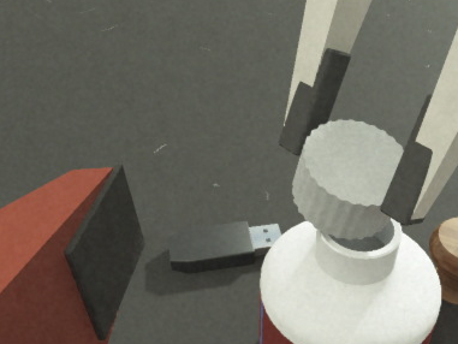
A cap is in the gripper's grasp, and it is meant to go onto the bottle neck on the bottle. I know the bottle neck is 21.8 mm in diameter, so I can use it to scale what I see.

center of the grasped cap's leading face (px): (343, 195)
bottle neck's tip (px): (359, 226)
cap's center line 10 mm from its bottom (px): (353, 171)
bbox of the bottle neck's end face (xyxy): [319, 199, 400, 256]
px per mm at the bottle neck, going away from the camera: 2.7
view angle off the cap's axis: 40 deg
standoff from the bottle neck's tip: 5 mm
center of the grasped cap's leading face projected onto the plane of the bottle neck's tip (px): (340, 210)
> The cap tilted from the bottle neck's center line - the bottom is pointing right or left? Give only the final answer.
left
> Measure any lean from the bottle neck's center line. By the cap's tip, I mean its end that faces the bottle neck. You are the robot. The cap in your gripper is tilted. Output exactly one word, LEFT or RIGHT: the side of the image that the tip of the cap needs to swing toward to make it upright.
RIGHT
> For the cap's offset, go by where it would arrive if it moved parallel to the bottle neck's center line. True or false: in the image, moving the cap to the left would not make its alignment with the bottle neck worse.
False
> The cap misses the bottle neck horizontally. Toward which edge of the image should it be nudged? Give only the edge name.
right
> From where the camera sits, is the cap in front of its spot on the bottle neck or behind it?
behind
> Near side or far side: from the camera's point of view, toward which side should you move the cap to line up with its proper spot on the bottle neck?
Near side
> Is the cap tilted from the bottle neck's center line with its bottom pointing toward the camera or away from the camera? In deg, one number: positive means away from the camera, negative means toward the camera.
11
